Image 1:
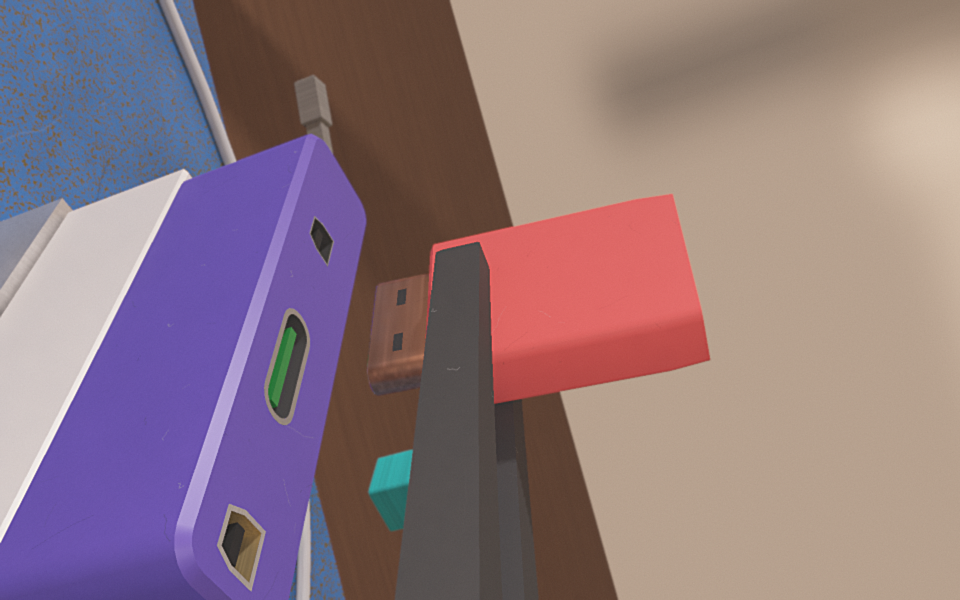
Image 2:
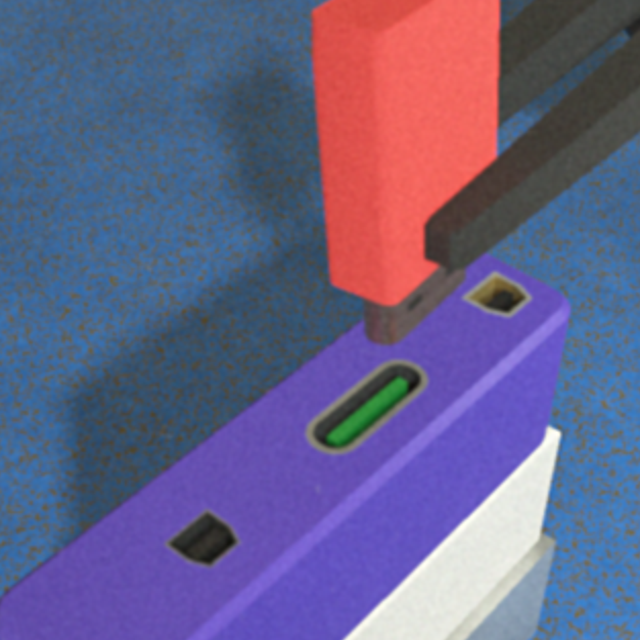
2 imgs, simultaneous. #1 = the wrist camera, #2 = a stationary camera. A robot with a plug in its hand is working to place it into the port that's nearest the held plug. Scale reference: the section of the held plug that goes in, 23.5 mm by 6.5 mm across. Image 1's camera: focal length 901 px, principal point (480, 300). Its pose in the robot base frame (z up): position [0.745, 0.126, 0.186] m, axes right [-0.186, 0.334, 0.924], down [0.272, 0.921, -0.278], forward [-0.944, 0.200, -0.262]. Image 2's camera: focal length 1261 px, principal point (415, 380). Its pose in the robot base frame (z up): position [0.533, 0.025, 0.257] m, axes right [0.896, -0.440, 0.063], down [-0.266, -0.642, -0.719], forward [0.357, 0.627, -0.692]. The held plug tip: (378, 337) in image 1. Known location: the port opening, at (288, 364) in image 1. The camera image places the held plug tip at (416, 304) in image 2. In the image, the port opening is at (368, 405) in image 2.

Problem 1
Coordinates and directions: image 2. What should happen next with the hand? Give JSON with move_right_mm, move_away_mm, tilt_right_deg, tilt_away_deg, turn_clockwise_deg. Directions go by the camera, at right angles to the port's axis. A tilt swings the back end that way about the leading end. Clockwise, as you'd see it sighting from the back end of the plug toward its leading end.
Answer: {"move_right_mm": -6.7, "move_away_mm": -2.0, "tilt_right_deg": 5, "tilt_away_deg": -4, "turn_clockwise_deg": 4}
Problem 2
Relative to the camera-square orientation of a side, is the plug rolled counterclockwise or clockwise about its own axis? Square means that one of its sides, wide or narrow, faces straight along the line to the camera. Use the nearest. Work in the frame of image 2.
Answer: clockwise
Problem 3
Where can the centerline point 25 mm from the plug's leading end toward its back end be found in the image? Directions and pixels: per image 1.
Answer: (521, 308)
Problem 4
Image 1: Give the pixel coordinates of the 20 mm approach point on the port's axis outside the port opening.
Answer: (387, 334)
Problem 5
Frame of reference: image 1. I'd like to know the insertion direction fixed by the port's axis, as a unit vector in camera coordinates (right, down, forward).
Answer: [-0.92, 0.28, 0.26]
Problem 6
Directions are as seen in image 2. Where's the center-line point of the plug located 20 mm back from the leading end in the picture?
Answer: (413, 195)
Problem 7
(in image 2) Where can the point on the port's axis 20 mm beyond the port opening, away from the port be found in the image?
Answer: (373, 315)
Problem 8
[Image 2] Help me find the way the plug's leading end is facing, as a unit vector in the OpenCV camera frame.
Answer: [0.02, 0.76, 0.65]
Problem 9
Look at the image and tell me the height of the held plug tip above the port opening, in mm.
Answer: 21.0
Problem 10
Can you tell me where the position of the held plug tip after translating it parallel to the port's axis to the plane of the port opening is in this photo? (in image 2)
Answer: (408, 399)
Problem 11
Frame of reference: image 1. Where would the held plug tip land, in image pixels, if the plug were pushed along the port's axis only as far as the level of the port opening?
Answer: (270, 370)
